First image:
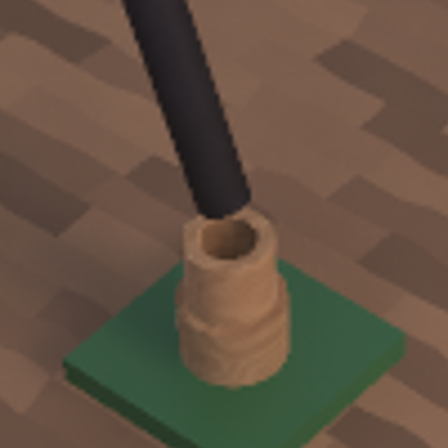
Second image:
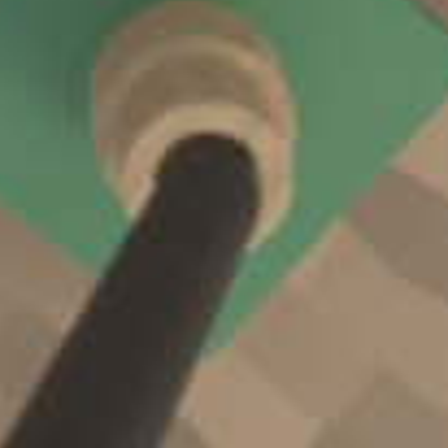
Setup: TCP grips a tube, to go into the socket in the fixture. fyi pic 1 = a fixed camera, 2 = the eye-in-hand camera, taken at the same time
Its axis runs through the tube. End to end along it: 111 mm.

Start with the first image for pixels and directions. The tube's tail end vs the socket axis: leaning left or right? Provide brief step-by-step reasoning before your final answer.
Tip at (223, 200)
30 mm back along its center line: (177, 68)
If it were straight, that would be at (215, 72)
The difference has a component of 37.8 px left
At about 5.68 px/mm, that's 37.8 / 5.68 = 6.7 mm
Its tail end leans asin(6.7 / 30) = 13° that way, so its tip points right
Answer: Left
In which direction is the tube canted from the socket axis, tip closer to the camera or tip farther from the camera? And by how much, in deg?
5° closer
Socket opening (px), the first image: (228, 237)
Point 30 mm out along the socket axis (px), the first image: (220, 113)
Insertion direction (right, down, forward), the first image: [0.04, 0.56, 0.82]
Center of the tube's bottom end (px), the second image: (208, 200)
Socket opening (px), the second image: (206, 182)
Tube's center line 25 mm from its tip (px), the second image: (168, 279)
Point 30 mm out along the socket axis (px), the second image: (234, 300)
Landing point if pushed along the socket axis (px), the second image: (202, 171)
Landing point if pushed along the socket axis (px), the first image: (225, 232)
